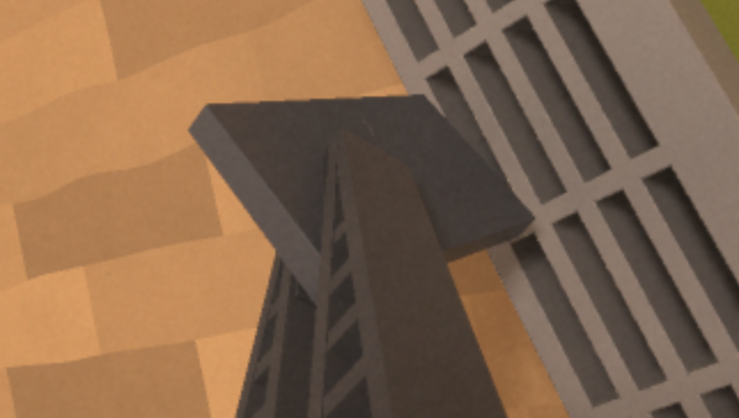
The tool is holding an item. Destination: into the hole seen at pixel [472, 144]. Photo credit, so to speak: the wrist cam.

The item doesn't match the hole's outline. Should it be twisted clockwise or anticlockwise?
clockwise

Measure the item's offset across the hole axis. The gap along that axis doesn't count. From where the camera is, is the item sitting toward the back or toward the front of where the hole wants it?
front

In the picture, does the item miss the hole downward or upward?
It misses downward in the picture.

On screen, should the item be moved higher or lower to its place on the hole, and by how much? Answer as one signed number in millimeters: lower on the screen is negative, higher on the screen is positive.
+3.4 mm

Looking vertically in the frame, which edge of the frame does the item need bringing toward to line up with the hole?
The top edge
